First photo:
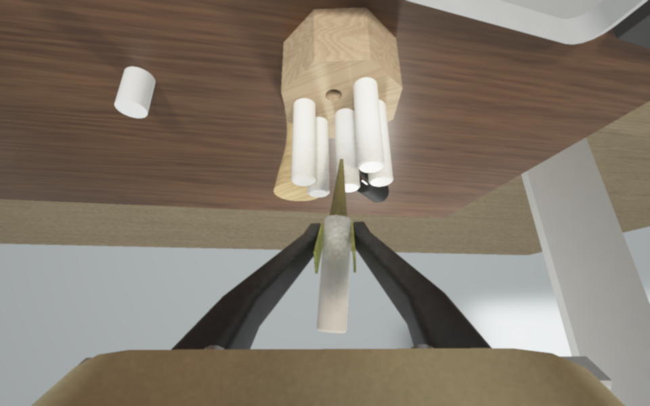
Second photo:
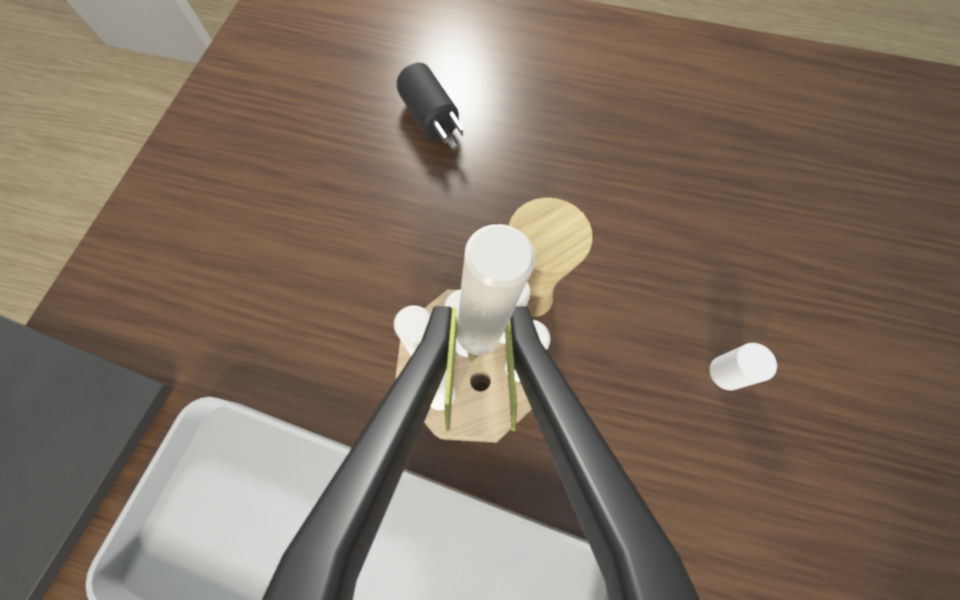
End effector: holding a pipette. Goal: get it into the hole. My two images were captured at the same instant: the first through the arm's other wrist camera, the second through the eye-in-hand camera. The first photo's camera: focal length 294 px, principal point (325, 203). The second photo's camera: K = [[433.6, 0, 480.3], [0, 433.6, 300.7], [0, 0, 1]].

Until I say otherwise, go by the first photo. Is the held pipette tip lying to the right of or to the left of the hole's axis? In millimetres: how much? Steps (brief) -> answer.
Tip at (341, 159), hole at (333, 95)
Gap along the axis ≈ 45.1 mm
Pushed straight in, it lands at (339, 95)
Its miss has a component of 5.8 px to the right
Scale that way ≈ 1.62 px/mm
Offset = 5.8 / 1.62 = 3.6 mm
Answer: 3.6 mm right
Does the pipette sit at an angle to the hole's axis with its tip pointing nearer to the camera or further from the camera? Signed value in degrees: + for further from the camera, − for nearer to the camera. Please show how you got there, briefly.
If it were straight, the pipette would be seen about 61° from end-on
It's seen about 62° from end-on
Its tail end leans 62 - 61 = 1° further from the camera, so its tip points nearer to the camera
Answer: -1
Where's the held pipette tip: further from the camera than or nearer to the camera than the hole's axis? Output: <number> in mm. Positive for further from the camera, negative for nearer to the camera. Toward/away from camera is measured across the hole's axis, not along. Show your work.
Tip at (341, 159), hole at (333, 95)
Gap along the axis ≈ 45.1 mm
Pushed straight in, it lands at (339, 95)
Its miss has a component of 0.0 px nearer to the camera
Scale that way ≈ 1.13 px/mm
Offset = 0.0 / 1.13 = 0.0 mm
Answer: 0.0
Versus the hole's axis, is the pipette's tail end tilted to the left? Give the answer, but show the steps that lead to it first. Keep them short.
Tip at (341, 159)
50 mm back along its center line: (336, 247)
If it were straight, that would be at (344, 247)
The difference has a component of 8.5 px to the left
At about 1.99 px/mm, that's 8.5 / 1.99 = 4.3 mm
Its tail end leans asin(4.3 / 50) = 5° that way, so its tip points to the right
Answer: Yes
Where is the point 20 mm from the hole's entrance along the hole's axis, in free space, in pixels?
(334, 122)
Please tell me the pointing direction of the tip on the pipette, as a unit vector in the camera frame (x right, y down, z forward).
[0.07, -0.94, 0.33]
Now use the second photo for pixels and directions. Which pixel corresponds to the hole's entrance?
(480, 381)
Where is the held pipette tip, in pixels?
(471, 360)
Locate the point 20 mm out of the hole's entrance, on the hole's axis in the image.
(480, 373)
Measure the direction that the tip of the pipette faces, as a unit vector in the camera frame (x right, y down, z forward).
[-0.09, 0.36, 0.93]
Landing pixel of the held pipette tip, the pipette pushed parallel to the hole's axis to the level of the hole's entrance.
(473, 380)
